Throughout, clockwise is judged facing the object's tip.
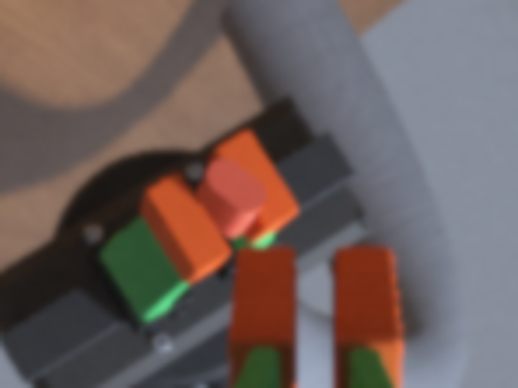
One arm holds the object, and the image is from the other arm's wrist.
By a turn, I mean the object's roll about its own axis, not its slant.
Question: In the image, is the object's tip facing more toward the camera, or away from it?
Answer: toward
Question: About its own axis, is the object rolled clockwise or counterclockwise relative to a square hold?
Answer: counterclockwise
